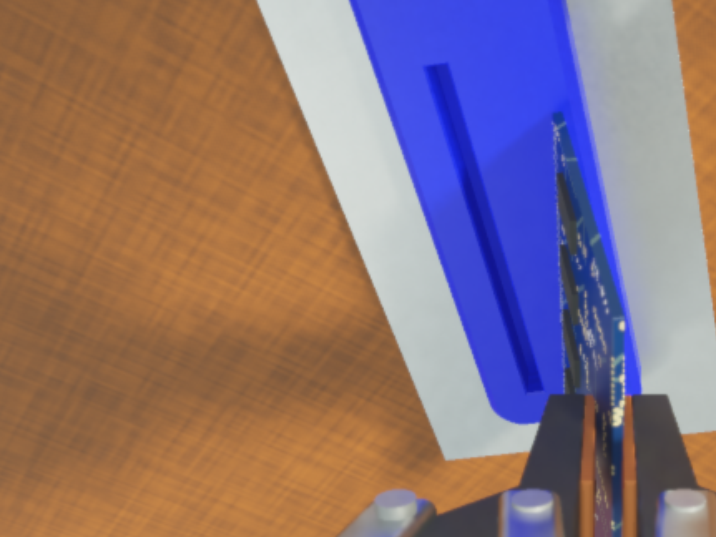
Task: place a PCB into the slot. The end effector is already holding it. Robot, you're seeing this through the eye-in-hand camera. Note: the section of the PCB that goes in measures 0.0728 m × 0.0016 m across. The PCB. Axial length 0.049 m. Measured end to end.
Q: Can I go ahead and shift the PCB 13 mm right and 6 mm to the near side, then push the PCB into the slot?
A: No. That move goes the wrong way. Tilt the PCB's back end 10° left and 2° to the far side, pivoting on its leading end. Roll it 9° counterclockwise, as seen from its back end. Move the PCB 13 mm left and 6 mm to the near side. Then push it straight in.
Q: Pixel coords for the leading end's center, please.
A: [563, 286]
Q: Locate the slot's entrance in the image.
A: [492, 250]
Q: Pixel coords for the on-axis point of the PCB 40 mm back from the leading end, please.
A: [605, 456]
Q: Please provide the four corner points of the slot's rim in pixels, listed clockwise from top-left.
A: [425, 68], [446, 64], [543, 392], [527, 394]
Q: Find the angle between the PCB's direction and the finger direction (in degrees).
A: 28°
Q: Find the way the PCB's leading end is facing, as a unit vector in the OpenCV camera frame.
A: [-0.19, -0.61, 0.77]
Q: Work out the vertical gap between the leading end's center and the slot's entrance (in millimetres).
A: 1 mm
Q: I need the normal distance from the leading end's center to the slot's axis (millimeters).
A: 15 mm
